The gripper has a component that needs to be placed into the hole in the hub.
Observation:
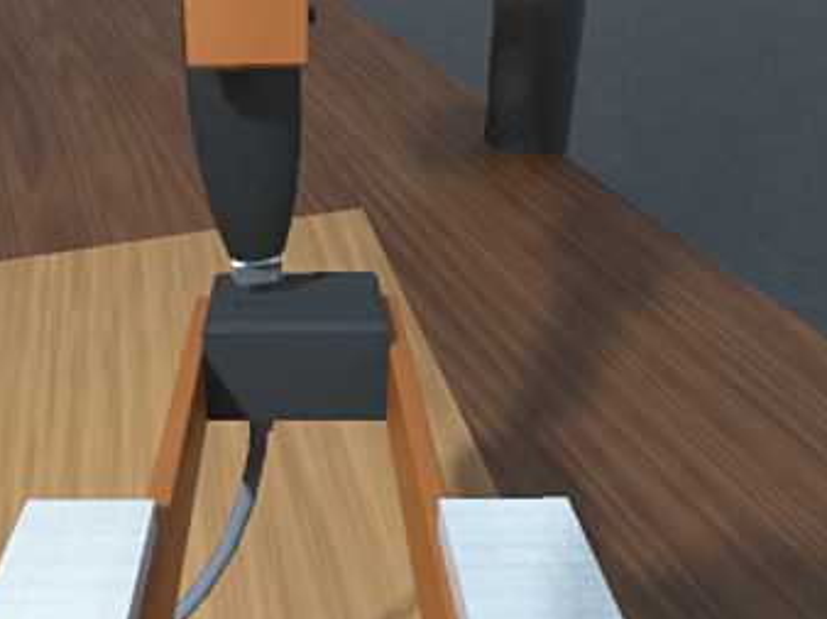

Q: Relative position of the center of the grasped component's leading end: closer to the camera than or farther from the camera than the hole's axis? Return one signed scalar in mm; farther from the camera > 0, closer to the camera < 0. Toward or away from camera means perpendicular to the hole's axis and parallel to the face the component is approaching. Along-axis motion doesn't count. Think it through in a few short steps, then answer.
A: Tip at (258, 279), hole at (258, 303)
Gap along the axis ≈ 3.3 mm
Pushed straight in, it lands at (259, 299)
Its miss has a component of 4.7 px farther from the camera
Scale that way ≈ 2.73 px/mm
Offset = 4.7 / 2.73 = 1.7 mm
So: 1.7

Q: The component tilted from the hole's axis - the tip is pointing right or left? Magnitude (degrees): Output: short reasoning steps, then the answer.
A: Tip at (258, 279)
30 mm back along its center line: (245, 113)
If it were straight, that would be at (254, 84)
The difference has a component of 8.7 px left
At about 7.35 px/mm, that's 8.7 / 7.35 = 1.2 mm
Its back end leans asin(1.2 / 30) = 2° that way, so its tip points right
So: Right, 2°

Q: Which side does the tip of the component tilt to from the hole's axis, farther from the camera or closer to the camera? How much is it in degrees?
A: Farther, 20°
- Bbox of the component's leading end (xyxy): [234, 272, 282, 286]
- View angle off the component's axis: 46°
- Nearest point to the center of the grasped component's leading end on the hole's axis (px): (258, 283)
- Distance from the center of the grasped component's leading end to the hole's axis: 1.7 mm
